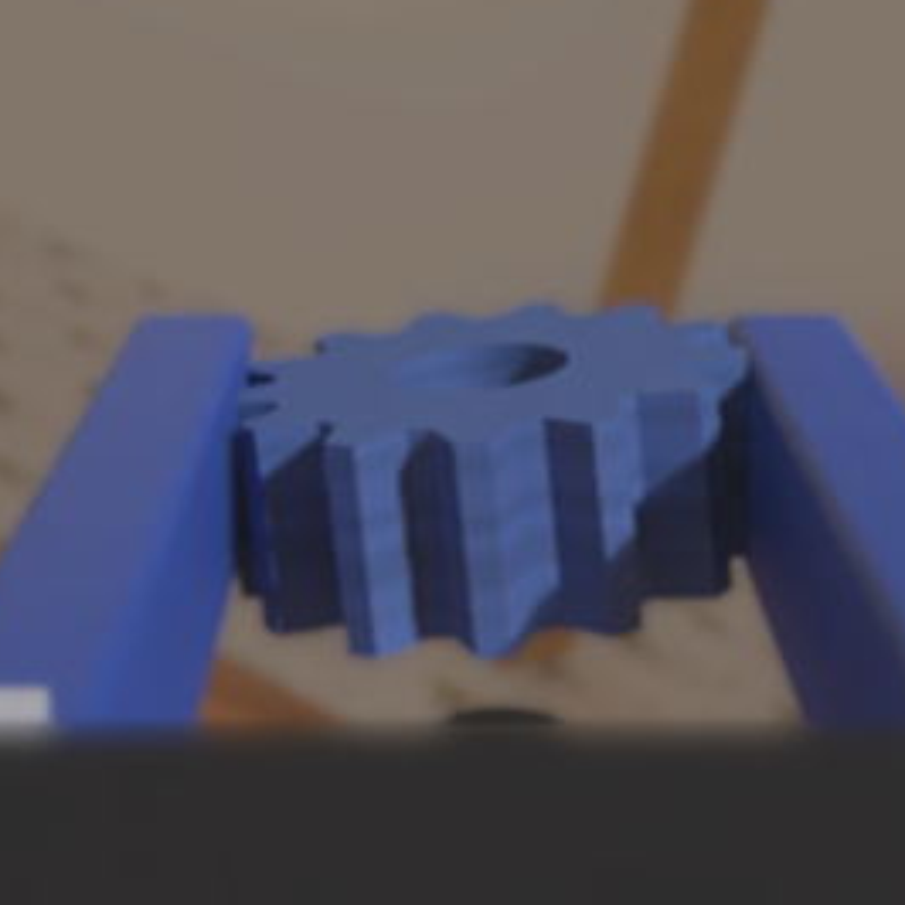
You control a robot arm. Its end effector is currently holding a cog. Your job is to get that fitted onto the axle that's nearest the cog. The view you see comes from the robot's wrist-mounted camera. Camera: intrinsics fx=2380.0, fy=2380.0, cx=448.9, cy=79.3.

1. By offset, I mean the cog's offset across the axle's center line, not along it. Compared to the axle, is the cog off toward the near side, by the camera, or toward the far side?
Toward the far side, 3 mm.
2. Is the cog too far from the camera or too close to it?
Too far from the camera, by 3 mm.
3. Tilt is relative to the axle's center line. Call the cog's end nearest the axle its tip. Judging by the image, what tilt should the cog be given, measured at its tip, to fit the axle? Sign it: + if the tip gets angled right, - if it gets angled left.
-6°
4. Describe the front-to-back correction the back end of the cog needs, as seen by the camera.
Leaning away from the camera
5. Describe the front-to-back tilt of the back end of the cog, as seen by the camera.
Leaning toward the camera
